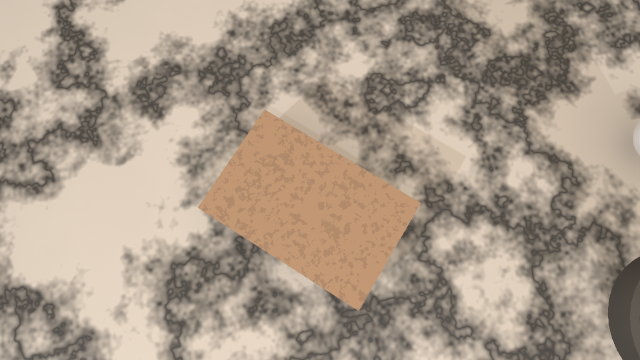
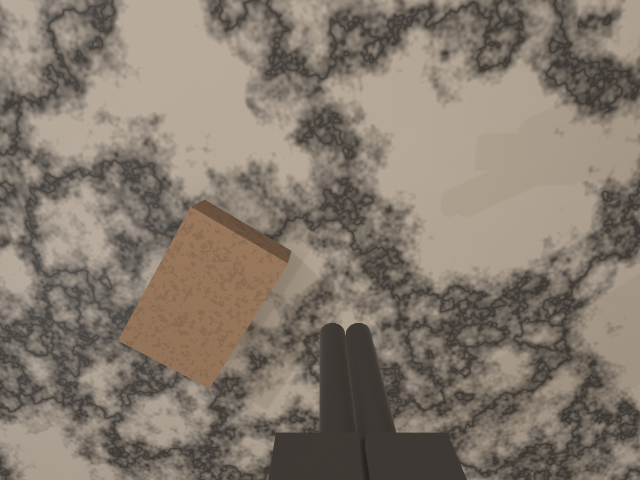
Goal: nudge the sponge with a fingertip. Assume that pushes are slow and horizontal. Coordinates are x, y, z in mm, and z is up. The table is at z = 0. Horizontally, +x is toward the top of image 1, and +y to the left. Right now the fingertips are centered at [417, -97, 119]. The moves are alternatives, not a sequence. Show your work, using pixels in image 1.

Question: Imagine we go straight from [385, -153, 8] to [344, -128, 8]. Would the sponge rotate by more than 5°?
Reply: Center of mass: [310, 207]
Path: [363, 121] to [325, 181]
Looking along the push, its line passes 1 mm right of the center of mass.
That leaves almost no lever to turn it.
Answer: No

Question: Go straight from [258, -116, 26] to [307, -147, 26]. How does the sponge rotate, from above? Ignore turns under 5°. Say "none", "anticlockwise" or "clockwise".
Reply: Center of mass: [310, 207]
Path: [304, 329] to [358, 239]
Looking along the push, its line passes 35 mm right of the center of mass.
Pushing on the right turns it counterclockwise.
Answer: anticlockwise

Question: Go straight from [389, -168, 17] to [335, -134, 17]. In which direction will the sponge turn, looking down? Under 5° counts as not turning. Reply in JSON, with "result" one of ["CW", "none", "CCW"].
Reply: Center of mass: [310, 207]
Path: [387, 111] to [336, 194]
Looking along the push, its line passes 9 mm left of the center of mass.
Pushing on the left turns it clockwise.
Answer: {"result": "CW"}

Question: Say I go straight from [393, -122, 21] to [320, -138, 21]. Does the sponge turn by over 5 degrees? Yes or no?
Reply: Center of mass: [310, 207]
Path: [316, 103] to [343, 218]
Looking along the push, its line passes 18 mm left of the center of mass.
Pushing on the left turns it clockwise.
Answer: Yes

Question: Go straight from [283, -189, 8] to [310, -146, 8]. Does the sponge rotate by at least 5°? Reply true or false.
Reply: Center of mass: [310, 207]
Path: [424, 279] to [354, 236]
The line of the push goes through the center of mass.
That leaves almost no lever to turn it.
Answer: false
